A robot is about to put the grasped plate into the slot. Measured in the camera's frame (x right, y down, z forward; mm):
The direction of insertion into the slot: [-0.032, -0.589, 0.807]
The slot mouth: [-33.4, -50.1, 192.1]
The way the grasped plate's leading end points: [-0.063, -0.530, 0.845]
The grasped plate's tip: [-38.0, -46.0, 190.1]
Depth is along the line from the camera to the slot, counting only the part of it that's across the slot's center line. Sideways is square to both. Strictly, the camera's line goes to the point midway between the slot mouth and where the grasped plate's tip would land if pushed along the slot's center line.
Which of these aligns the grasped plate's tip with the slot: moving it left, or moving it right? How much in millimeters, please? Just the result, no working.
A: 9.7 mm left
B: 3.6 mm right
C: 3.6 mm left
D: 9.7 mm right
B
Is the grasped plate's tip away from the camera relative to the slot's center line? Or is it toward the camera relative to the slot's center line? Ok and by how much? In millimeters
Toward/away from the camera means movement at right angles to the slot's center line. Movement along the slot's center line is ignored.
Away, 3.7 mm
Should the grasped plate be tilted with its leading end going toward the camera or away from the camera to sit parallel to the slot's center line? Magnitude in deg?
Toward, 4°
